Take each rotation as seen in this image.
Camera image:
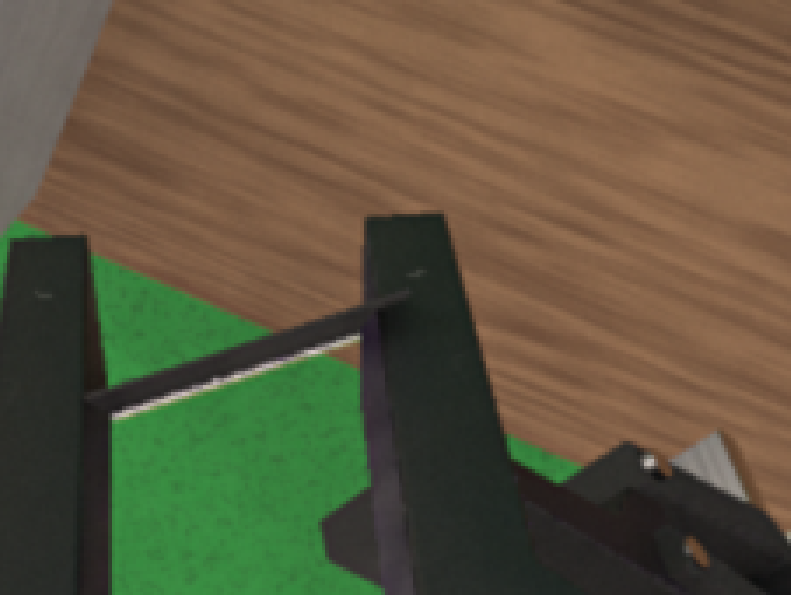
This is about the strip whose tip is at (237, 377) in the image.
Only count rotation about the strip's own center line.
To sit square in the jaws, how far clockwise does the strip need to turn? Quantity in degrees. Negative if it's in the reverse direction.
+15
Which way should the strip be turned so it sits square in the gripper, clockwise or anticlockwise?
Clockwise
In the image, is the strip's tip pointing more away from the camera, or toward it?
Away
